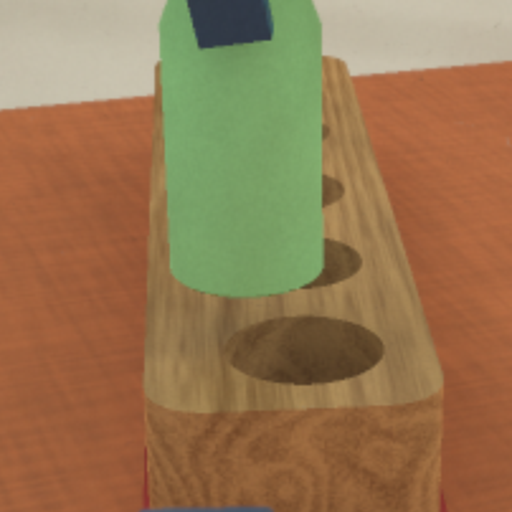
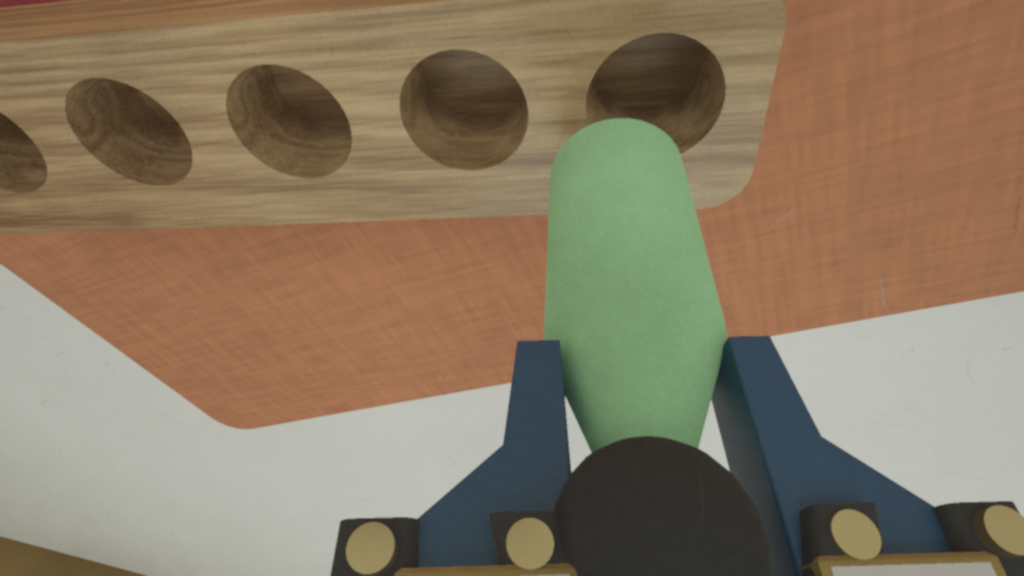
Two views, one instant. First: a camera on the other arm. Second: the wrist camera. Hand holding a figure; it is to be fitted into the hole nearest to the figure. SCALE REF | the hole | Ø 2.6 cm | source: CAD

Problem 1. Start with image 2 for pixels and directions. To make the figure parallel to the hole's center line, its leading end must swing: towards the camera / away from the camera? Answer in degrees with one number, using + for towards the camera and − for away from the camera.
0
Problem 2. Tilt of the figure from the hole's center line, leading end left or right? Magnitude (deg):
1° left
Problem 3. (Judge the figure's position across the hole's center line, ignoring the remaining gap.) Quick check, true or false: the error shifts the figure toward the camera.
False
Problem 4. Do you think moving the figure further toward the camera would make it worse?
No
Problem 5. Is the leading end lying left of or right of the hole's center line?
left
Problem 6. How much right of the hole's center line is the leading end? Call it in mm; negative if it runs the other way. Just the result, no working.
-9.0
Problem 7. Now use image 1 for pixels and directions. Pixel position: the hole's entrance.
(304,348)
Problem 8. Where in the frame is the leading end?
(247,268)
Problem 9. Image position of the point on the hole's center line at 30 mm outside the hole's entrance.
(303,174)
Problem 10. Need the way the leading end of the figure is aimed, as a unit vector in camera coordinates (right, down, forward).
[-0.04, 0.90, 0.43]
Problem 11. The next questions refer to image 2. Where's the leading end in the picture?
(615,176)
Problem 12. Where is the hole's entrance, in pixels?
(654,102)
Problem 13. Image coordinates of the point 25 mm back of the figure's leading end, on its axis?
(624,266)
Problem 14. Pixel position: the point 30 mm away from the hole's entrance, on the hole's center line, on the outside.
(673,194)
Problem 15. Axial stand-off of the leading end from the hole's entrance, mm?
11.3 mm
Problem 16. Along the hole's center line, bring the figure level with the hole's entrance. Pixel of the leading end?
(612,145)
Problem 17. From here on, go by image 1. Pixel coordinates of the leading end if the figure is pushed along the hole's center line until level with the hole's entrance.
(248,330)
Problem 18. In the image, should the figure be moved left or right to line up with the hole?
Right
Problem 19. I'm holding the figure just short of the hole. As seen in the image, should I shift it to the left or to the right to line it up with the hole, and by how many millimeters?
To the right, 9.0 mm
